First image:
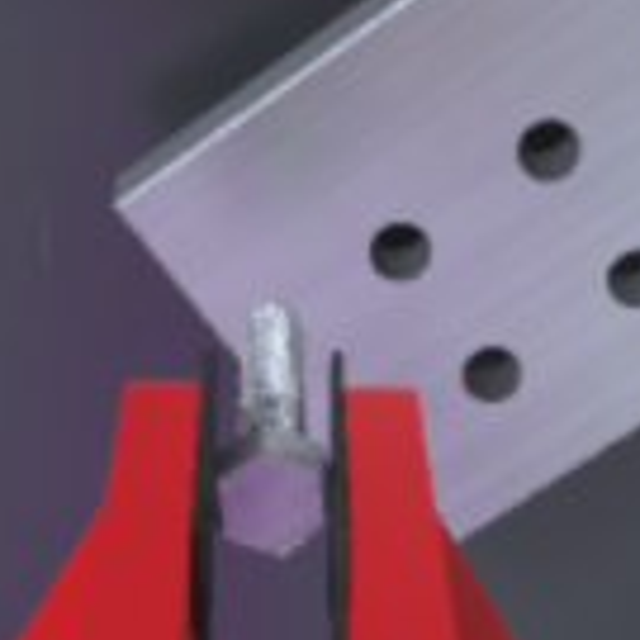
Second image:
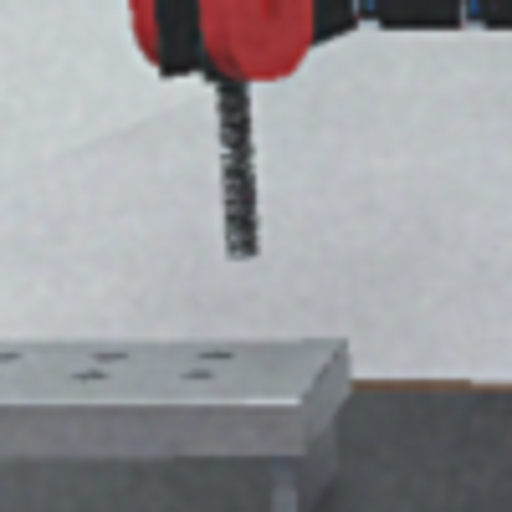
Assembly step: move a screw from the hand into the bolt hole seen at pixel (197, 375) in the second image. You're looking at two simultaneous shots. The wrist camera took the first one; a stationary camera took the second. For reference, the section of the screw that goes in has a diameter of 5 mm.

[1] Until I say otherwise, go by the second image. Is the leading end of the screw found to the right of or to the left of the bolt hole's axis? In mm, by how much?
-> right, 7.2 mm

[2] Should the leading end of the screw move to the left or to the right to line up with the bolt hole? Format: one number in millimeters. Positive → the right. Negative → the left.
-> -7.2

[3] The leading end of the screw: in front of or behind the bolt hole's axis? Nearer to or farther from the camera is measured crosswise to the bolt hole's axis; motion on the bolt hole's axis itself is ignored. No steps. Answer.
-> in front
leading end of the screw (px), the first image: [273, 331]
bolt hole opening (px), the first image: [400, 252]
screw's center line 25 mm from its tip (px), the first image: [271, 473]
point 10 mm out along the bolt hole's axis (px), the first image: [405, 297]
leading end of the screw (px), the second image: [243, 257]
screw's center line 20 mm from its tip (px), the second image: [233, 105]
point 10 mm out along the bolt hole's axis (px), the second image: [192, 302]
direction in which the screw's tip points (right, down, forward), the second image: [0.02, 0.92, 0.38]
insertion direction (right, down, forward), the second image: [0.02, 0.92, 0.38]
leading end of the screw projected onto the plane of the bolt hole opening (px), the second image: [251, 384]
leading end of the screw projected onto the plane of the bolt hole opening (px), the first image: [274, 251]

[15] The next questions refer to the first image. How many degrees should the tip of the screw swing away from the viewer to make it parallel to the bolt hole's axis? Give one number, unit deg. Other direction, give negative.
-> 0
